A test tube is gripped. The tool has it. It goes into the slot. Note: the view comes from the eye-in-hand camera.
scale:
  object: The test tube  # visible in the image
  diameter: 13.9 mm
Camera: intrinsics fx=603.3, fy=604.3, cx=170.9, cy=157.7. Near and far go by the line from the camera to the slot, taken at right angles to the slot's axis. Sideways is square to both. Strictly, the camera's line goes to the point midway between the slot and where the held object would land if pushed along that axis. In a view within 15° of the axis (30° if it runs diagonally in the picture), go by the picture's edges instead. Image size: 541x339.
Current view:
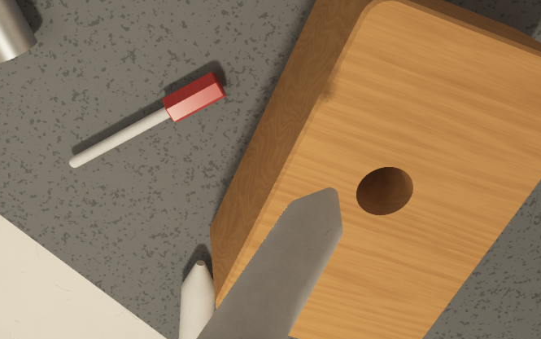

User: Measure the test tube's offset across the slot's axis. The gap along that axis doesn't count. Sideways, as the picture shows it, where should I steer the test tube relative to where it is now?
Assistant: Further right

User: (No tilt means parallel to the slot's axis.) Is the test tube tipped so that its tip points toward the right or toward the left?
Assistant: Its tip points toward the right.

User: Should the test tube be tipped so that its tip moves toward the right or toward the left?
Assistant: Its tip should move toward the left.

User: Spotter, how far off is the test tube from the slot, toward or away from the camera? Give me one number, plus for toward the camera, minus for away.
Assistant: +25.6 mm
